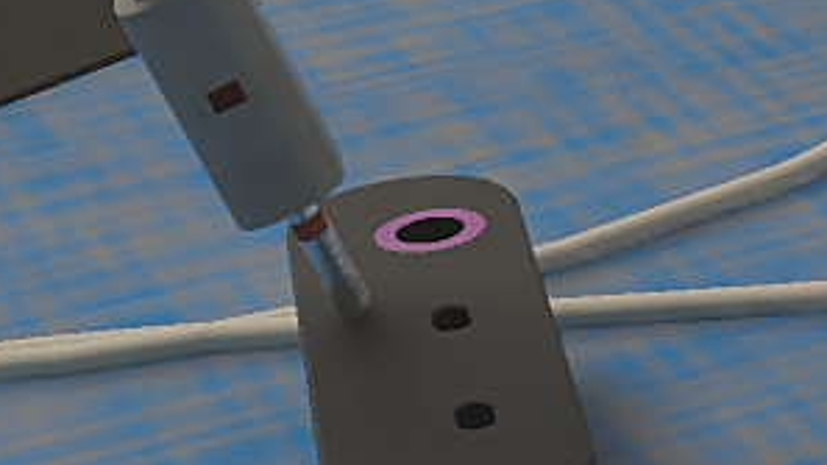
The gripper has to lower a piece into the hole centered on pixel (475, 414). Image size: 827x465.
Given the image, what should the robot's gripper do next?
Swing the piece's top 19° right, pivoting on its leading end. Move the piece 8.1 mm right and 24.0 mm towards the camera. Then guide it straight in.

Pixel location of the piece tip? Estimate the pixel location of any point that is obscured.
(355, 305)

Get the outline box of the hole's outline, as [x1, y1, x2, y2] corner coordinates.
[455, 400, 495, 428]

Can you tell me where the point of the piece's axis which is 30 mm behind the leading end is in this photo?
(187, 4)

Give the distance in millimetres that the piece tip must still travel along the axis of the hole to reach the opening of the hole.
0.6 mm

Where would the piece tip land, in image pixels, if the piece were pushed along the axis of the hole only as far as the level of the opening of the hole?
(356, 311)
